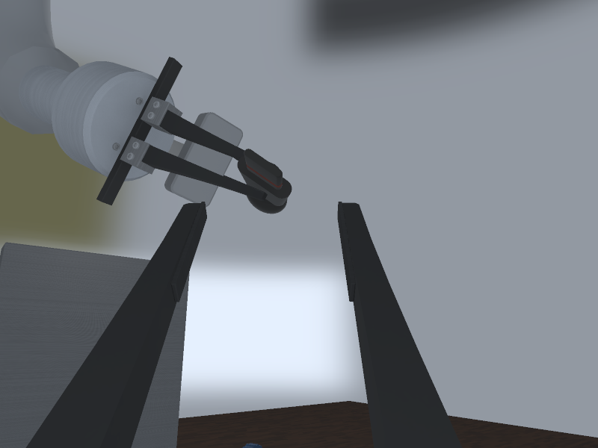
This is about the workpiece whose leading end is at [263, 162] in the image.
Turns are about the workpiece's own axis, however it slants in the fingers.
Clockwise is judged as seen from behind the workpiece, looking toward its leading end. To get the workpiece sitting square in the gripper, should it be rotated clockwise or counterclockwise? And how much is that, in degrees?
10° clockwise
